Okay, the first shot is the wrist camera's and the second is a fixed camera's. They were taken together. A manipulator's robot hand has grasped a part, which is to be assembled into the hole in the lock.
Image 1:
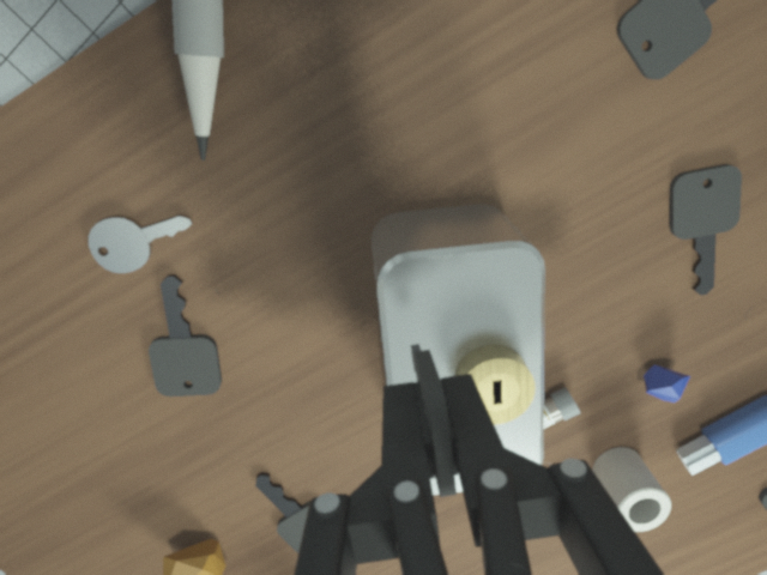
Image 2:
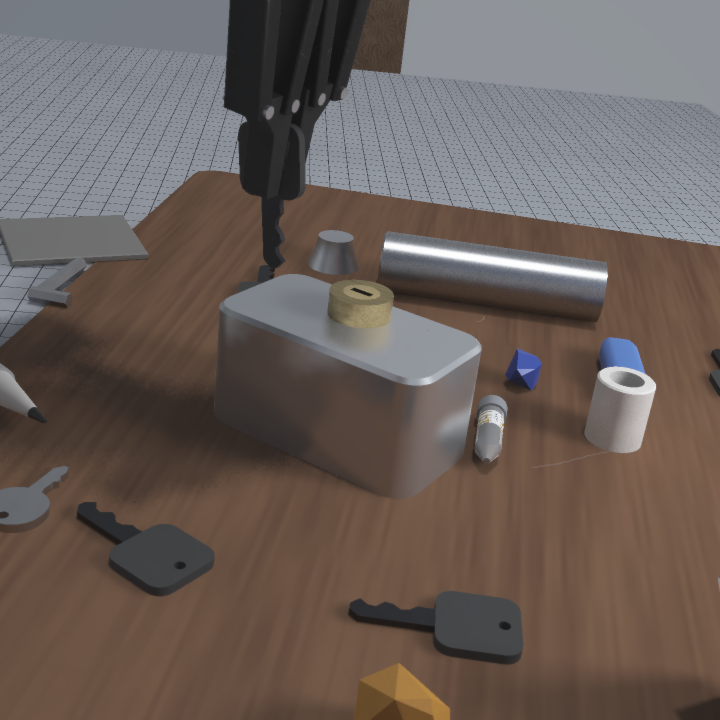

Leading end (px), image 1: (415, 354)
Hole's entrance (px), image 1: (497, 392)
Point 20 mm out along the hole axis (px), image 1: (513, 428)
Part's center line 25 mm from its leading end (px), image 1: (425, 390)
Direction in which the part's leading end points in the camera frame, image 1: [-0.06, -0.25, 0.97]
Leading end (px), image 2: (274, 267)
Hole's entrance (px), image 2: (361, 292)
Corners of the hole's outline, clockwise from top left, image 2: (349, 289), (354, 287), (373, 294), (369, 296)
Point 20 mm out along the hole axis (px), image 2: (367, 244)
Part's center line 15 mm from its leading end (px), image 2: (273, 228)
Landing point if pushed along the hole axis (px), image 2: (272, 292)
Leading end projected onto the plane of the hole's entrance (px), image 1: (412, 338)
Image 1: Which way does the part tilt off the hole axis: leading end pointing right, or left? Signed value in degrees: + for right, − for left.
-2
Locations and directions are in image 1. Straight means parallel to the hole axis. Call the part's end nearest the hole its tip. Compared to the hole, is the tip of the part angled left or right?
Left.
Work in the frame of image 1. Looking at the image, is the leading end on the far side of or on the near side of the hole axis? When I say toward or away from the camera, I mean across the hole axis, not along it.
Near side
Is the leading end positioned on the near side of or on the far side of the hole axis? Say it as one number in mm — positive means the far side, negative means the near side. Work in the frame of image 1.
-29.3
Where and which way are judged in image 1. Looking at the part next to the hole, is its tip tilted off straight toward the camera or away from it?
Its tip is tilted off away from the camera.
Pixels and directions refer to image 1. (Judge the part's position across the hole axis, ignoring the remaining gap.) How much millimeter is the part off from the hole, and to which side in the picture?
20.4 mm to the left
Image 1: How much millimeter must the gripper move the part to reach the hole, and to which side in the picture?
20.4 mm to the right
